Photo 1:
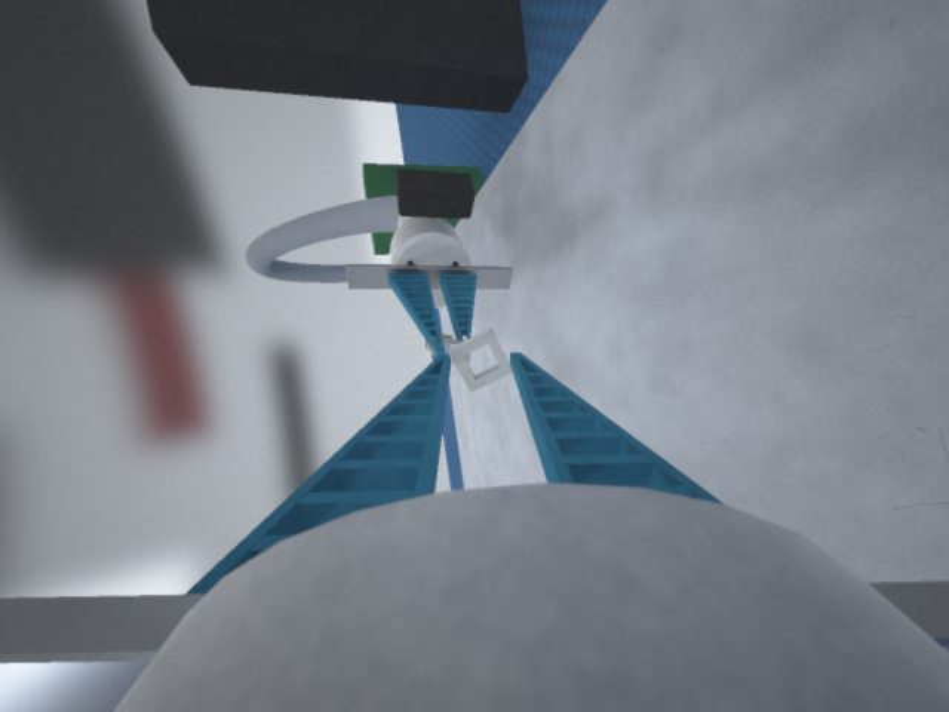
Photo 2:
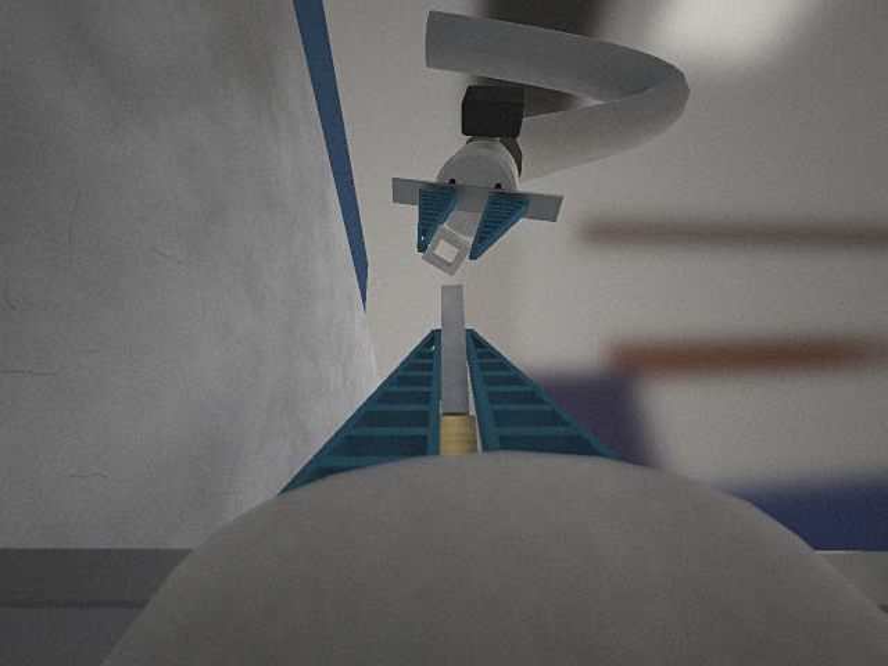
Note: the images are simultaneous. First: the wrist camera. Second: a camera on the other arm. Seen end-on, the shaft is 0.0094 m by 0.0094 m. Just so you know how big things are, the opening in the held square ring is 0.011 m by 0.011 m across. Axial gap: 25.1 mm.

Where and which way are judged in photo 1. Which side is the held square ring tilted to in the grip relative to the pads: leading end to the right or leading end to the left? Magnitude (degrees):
Hard to tell from this view: probably between 21° left and 7° right. A closer look or another angle would help.
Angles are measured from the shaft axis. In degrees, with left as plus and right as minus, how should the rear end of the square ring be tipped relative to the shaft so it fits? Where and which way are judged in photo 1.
-10°
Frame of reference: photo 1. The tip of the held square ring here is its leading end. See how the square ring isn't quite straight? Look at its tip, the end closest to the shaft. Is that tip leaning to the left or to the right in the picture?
Right
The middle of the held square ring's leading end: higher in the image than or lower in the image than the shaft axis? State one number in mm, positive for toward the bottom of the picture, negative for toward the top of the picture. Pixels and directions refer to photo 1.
-0.4
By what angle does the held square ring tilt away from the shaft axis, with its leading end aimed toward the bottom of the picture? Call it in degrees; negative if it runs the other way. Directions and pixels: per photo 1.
-14
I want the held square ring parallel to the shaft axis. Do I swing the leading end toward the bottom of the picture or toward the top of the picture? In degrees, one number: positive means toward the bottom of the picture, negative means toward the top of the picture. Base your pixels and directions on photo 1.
14
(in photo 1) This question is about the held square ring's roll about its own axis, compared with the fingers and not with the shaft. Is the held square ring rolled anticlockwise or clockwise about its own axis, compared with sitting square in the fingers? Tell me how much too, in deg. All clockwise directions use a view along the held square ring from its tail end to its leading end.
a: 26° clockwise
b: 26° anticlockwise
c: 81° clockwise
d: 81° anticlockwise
b
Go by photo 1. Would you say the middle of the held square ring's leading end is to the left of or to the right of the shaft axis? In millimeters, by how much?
Right, 2.5 mm
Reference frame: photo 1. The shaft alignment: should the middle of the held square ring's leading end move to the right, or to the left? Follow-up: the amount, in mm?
Left, 2.5 mm
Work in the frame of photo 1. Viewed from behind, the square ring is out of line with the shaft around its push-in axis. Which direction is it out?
Counterclockwise
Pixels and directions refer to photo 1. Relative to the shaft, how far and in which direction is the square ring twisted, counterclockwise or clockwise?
It's twisted 28° counterclockwise.
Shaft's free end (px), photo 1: [461, 353]
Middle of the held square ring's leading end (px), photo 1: [480, 358]
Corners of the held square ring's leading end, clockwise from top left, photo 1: [448, 349], [491, 326], [512, 367], [470, 387]
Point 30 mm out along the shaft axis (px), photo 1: [477, 360]
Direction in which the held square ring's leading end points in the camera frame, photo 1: [-0.04, -0.36, 0.93]
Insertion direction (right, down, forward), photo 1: [-0.22, -0.13, 0.97]
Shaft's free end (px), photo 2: [451, 290]
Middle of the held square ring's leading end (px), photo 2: [445, 253]
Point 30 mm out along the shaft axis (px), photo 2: [450, 248]
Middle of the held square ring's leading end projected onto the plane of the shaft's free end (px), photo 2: [446, 289]
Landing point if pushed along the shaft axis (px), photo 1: [467, 352]
